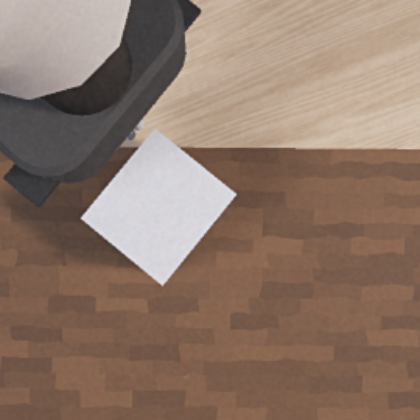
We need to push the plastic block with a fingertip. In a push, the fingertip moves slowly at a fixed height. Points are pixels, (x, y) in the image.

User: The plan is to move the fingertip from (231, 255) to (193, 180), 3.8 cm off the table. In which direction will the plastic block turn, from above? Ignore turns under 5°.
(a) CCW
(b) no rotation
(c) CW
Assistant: a
